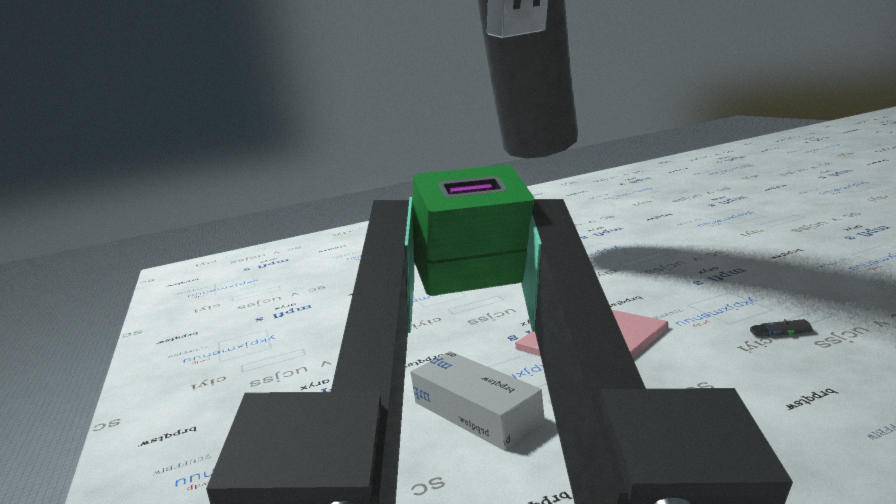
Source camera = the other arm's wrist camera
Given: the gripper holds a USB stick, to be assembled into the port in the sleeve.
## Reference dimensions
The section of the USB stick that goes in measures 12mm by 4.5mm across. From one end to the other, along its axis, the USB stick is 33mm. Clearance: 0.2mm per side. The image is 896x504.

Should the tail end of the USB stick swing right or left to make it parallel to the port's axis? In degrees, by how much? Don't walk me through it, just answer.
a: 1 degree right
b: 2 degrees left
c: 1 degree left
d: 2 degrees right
d
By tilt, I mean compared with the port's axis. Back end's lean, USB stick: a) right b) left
b
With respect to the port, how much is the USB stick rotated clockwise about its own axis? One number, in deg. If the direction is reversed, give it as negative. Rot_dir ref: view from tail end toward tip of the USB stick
-24
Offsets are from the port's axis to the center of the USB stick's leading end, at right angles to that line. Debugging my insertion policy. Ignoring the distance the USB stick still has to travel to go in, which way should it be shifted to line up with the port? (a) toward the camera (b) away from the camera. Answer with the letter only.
a
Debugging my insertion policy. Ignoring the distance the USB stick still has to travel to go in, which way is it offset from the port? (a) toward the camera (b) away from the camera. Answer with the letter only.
b
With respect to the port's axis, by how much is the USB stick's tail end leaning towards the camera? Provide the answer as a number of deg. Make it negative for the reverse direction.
-6
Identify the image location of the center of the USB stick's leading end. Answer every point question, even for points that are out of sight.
x=516, y=32
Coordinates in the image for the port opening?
x=472, y=186
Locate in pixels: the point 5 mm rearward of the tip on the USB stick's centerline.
x=518, y=4
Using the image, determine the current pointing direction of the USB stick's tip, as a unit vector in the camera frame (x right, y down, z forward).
[-0.01, 0.86, 0.50]
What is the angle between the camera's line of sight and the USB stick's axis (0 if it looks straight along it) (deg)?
79
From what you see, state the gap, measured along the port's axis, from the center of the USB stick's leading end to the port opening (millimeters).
34.1
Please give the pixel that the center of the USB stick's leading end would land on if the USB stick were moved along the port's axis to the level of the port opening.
x=501, y=185
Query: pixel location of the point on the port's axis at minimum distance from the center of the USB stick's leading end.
x=482, y=32
